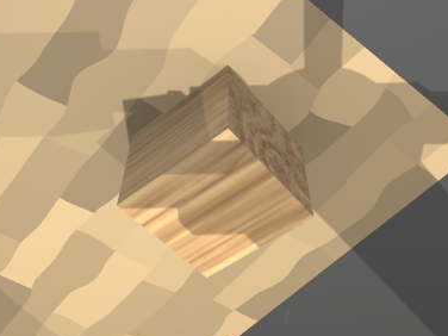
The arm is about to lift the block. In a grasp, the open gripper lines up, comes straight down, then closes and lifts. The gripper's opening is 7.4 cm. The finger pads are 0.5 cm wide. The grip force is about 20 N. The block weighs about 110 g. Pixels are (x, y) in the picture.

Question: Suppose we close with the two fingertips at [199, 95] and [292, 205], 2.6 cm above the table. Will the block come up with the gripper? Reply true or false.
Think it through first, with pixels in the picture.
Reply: Way in: clear.
The fingers overlap it by 2.6 cm from their tips.
Width at the pads: 5.8 cm
Once gripped, the pads press on it head-on.
Weight: about 110 g
Center of mass: [217, 174], 1.9 cm horizontally from the middle of where it's gripped
The pads can hold that.
Answer: true
